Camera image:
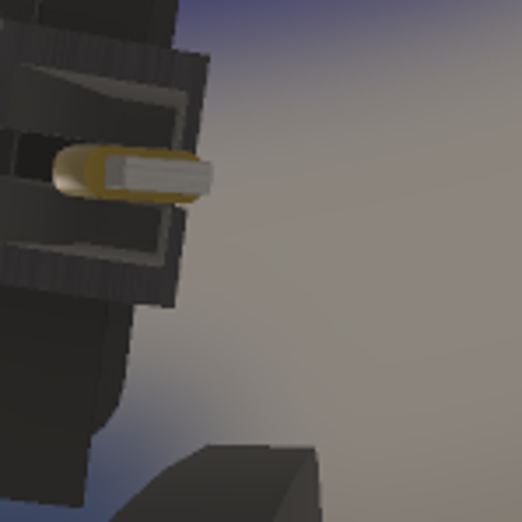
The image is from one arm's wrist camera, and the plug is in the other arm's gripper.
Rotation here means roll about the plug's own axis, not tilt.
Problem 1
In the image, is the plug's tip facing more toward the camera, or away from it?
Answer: Toward
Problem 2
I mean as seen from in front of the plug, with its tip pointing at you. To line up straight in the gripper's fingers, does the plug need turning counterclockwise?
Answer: No
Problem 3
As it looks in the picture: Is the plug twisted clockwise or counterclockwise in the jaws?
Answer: Counterclockwise
